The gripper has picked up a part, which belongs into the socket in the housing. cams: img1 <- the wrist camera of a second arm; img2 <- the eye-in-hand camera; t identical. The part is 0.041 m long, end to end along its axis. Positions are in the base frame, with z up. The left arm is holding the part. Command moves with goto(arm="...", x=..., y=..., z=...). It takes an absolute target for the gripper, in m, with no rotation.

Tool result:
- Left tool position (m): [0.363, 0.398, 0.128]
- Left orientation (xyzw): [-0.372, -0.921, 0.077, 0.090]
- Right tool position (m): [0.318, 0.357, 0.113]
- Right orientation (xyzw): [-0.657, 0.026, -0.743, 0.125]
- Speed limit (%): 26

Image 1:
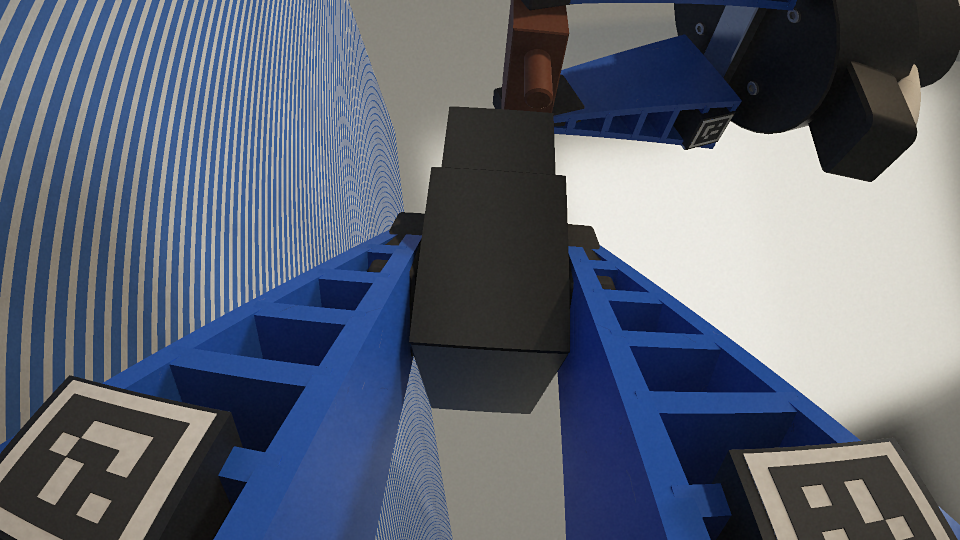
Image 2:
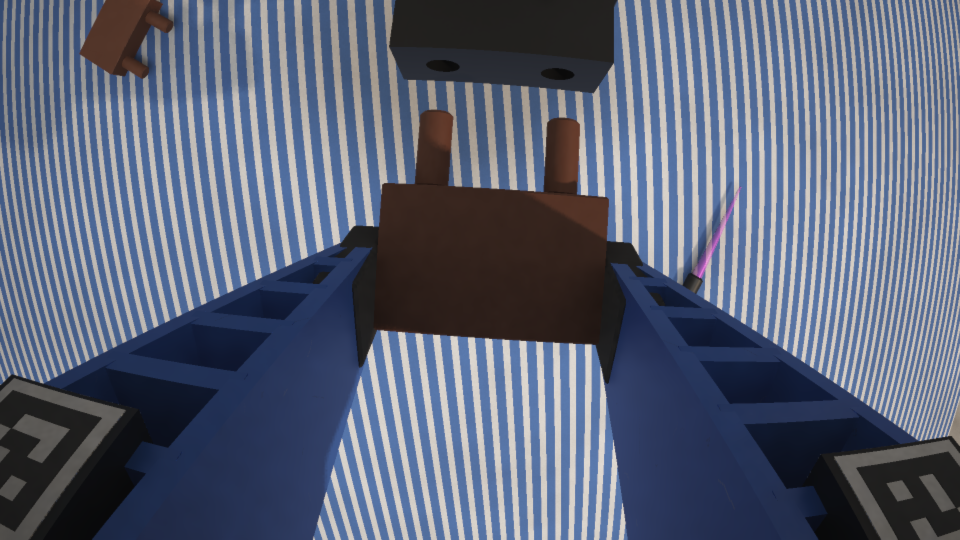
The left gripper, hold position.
goto(arm="left", x=0.363, y=0.398, z=0.128)
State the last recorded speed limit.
26%
